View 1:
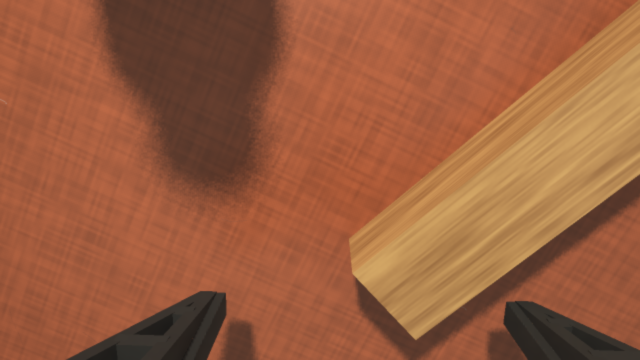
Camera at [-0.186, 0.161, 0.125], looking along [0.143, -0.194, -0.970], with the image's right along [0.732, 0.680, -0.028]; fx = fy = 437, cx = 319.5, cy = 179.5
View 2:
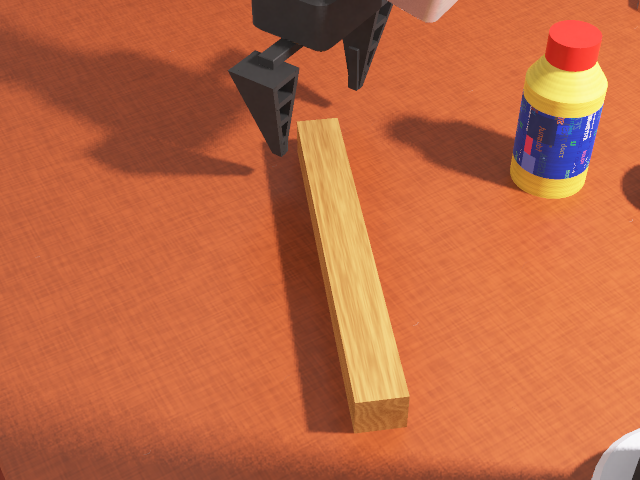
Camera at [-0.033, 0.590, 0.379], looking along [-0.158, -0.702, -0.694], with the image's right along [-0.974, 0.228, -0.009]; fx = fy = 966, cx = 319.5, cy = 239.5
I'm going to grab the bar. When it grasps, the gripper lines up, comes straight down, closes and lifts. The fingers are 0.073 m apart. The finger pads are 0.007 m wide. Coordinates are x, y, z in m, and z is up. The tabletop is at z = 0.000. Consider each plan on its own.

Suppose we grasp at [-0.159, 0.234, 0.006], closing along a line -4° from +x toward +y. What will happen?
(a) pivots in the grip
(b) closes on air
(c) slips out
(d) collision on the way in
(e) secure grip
d

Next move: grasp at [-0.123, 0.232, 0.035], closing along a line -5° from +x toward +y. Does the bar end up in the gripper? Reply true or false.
false

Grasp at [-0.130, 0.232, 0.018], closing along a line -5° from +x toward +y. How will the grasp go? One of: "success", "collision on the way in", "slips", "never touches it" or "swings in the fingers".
success

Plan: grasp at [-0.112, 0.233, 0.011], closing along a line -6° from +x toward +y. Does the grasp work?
Yes.

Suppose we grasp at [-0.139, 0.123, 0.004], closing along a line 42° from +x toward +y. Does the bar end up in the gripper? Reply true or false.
false

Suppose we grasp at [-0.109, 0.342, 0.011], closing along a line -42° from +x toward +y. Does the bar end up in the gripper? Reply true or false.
false
